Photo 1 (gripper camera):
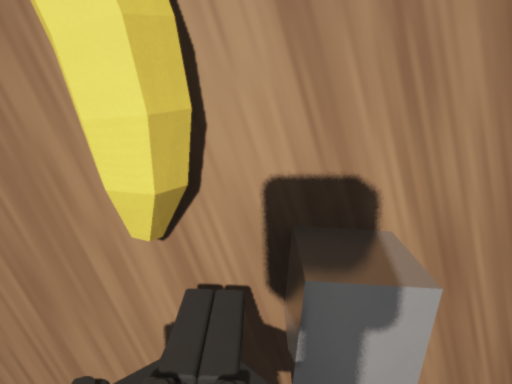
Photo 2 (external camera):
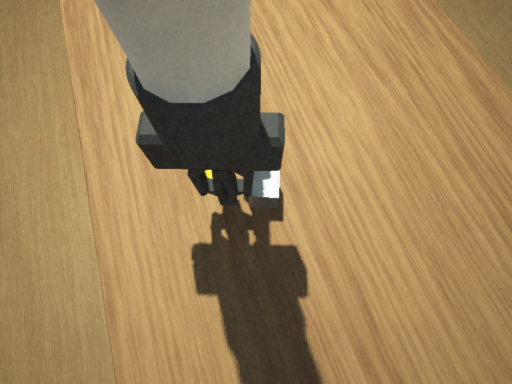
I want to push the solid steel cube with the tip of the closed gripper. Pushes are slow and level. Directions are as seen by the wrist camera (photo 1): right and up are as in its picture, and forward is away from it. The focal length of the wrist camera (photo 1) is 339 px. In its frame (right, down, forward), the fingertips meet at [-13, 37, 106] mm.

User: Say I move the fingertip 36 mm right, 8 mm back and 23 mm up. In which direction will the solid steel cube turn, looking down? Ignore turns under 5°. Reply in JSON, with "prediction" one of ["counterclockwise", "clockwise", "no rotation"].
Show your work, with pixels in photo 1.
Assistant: The push goes from [215, 310] to [337, 240].
In photo 1, it goes mostly right.
The center of mass is at [347, 301]. Projected to the push's height, it's at [342, 289].
The push's line passes above the center of mass.
Pushing right, above the center of mass, turns it clockwise.
Answer: {"prediction": "clockwise"}
